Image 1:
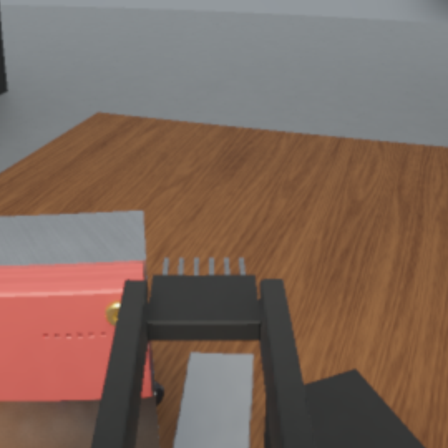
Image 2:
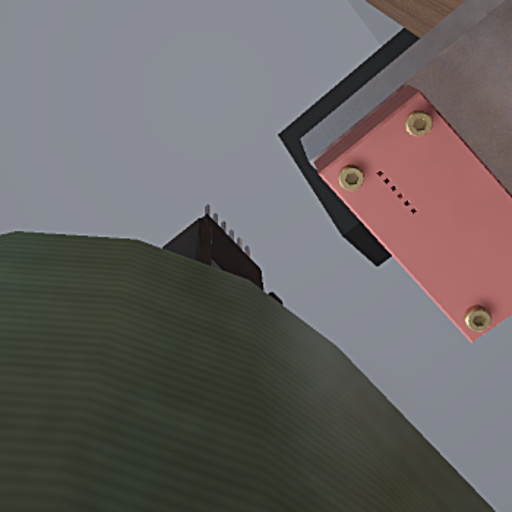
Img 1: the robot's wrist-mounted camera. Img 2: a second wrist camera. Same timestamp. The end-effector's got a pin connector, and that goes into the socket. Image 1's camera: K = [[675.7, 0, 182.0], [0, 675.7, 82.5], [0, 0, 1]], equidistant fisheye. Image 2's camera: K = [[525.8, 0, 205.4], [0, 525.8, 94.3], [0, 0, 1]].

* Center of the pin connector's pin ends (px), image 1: [203, 260]
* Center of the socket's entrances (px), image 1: [74, 335]
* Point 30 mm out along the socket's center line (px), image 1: [65, 430]
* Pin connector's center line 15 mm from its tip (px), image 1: [203, 308]
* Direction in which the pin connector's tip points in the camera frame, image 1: [0.03, -0.25, 0.97]
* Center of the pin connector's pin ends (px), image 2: [227, 227]
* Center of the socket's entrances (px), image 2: [397, 192]
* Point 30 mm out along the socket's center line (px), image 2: [440, 246]
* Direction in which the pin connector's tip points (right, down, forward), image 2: [0.03, -0.25, 0.97]
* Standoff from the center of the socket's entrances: 21.8 mm
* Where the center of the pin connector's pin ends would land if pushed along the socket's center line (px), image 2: [231, 191]
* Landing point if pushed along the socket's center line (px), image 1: [192, 204]
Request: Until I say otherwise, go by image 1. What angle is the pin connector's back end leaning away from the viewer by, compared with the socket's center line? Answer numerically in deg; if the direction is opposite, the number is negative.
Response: -1
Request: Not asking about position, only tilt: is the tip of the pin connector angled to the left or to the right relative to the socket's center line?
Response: Right
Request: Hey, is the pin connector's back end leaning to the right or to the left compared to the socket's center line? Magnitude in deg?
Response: 6° left
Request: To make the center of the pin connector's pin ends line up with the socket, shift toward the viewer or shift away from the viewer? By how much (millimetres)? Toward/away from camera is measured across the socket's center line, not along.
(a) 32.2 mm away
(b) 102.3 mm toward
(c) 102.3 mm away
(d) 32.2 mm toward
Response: a
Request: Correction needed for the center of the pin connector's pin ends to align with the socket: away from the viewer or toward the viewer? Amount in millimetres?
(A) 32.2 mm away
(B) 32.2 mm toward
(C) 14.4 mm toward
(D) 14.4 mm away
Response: A
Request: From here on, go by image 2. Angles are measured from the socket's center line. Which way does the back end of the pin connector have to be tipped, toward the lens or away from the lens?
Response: Toward the lens
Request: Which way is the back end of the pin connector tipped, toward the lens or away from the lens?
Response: Away from the lens
